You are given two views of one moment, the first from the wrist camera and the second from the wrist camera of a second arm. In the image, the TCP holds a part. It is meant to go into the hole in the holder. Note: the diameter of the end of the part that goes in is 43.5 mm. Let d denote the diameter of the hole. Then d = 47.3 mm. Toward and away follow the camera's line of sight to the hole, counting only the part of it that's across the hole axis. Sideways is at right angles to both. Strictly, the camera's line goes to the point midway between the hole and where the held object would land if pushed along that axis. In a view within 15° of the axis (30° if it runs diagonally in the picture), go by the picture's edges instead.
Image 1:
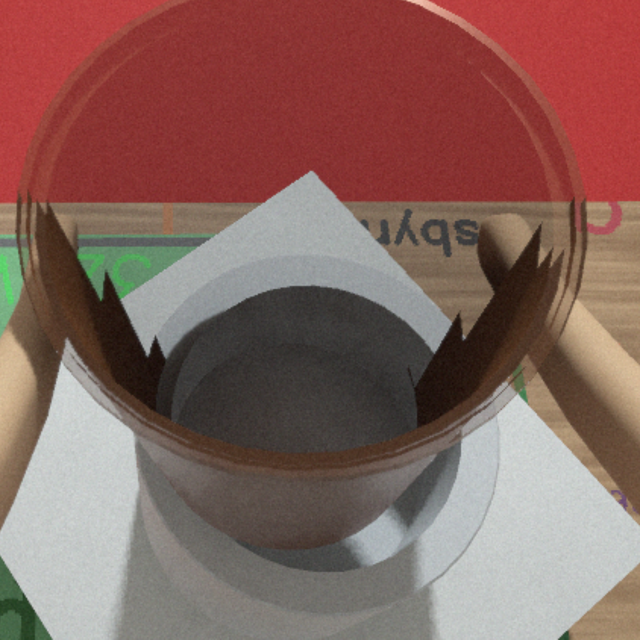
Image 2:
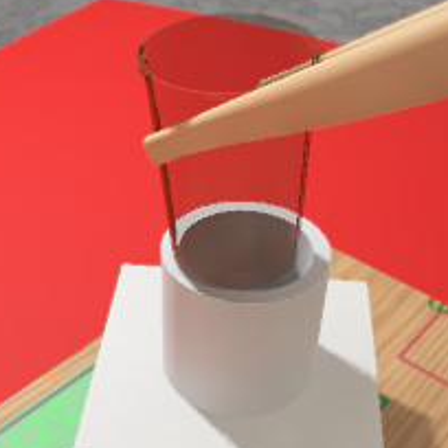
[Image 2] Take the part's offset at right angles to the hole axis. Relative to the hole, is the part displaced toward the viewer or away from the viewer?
Toward the viewer
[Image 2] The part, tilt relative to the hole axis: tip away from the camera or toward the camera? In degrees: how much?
Away, 4.2 degrees
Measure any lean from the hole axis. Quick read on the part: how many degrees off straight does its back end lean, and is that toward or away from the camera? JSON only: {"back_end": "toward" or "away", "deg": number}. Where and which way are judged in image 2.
{"back_end": "toward", "deg": 4.2}
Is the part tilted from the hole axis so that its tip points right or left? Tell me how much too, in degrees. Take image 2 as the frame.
Right, 3.5 degrees
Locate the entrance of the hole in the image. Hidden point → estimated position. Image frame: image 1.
(315, 419)
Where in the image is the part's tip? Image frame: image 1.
(284, 408)
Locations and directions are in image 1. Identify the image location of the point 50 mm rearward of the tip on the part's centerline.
(289, 289)
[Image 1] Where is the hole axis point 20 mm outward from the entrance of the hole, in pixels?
(334, 382)
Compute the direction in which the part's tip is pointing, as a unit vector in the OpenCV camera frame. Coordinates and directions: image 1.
[0.09, 0.47, 0.88]
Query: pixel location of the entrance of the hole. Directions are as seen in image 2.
(246, 248)
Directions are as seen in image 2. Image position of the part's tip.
(235, 246)
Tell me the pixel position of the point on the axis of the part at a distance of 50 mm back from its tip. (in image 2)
(232, 121)
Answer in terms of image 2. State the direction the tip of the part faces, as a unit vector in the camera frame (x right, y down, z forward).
[0.08, 0.74, 0.66]
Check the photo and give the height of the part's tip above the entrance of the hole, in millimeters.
3 mm
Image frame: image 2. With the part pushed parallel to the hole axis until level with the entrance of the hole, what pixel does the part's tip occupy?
(235, 253)
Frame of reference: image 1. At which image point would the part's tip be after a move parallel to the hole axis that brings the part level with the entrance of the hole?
(282, 413)
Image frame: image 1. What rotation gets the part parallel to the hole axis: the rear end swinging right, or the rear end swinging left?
Right
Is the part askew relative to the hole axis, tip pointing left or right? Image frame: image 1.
Right
